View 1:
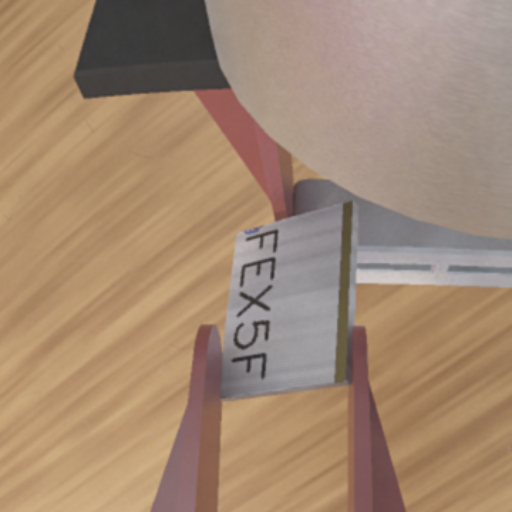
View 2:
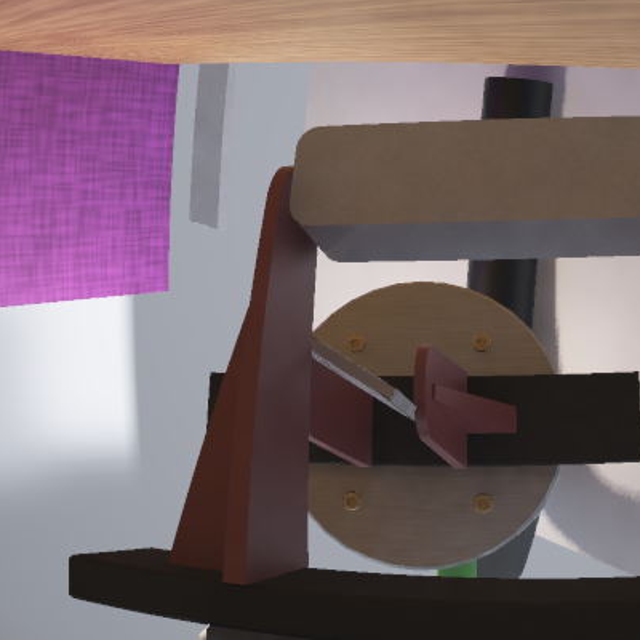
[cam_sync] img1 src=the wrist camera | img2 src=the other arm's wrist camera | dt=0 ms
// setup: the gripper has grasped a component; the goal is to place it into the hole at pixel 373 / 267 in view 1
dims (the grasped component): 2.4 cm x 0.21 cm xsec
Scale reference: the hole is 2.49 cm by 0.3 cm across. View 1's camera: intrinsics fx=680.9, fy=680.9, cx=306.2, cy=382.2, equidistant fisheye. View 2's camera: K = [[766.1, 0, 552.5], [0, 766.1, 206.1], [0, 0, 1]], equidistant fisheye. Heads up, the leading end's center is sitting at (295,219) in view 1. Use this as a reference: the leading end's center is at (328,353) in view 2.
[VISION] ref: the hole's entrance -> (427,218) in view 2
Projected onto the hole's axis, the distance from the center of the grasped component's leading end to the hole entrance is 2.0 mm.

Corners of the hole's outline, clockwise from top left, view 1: (312,263), (434,265), (432,272), (312,270)
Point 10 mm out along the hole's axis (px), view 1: (374,311)
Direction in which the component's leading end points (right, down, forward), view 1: [0.06, -0.94, 0.33]
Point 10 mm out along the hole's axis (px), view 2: (436,239)
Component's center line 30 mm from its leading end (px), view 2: (366,385)
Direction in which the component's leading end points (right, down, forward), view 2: [0.04, -0.38, -0.92]
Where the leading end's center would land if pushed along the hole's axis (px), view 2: (324,351)
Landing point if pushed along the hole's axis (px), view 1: (295,209)
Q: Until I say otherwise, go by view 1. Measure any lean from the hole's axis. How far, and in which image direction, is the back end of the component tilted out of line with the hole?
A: 3° to the left
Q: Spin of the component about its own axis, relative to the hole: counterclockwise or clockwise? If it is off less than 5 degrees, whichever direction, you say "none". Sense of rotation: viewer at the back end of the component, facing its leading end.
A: Counterclockwise
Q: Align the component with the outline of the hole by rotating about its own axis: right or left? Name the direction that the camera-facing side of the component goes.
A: Right
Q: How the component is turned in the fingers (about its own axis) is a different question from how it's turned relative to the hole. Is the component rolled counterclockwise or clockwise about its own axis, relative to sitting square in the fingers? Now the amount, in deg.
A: Counterclockwise, 30 degrees
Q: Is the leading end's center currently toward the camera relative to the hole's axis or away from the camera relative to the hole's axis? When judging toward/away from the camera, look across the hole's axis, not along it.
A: Toward
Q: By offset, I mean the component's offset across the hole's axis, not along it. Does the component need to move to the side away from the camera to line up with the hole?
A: Yes
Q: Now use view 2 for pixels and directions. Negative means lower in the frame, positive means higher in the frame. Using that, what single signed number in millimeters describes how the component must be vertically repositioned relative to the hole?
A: +21.5 mm
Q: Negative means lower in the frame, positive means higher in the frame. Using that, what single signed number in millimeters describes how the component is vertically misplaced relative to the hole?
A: -21.5 mm
